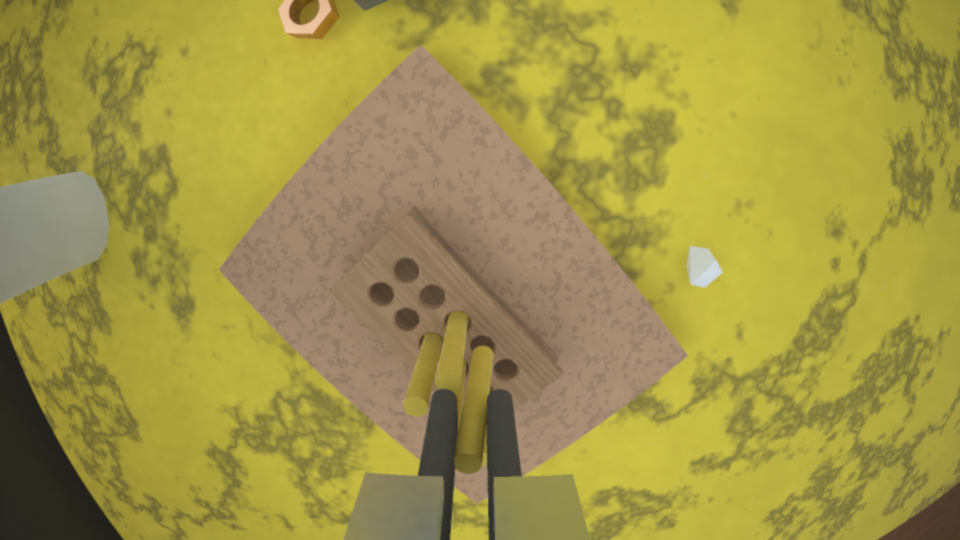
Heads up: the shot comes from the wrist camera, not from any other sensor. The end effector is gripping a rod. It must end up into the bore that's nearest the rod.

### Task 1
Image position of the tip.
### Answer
(483, 354)
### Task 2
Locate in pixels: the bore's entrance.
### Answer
(482, 347)
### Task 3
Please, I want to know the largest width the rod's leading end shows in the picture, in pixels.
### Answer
21
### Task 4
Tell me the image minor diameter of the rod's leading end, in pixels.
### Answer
18
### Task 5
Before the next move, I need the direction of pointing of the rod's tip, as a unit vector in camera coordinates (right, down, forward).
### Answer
[0.08, -0.34, 0.94]
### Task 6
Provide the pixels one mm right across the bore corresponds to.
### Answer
2.2
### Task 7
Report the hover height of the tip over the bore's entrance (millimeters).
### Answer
11.6
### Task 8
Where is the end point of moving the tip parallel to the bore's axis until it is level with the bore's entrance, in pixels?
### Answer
(483, 342)
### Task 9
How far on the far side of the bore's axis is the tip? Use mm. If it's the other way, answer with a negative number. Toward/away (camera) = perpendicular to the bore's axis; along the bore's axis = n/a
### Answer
-2.4
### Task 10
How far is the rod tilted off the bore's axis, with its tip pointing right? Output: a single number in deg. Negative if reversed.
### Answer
+3
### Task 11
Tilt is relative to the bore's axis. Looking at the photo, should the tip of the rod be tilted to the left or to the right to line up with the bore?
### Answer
To the left.
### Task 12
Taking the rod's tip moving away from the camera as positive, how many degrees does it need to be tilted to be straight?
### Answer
3°
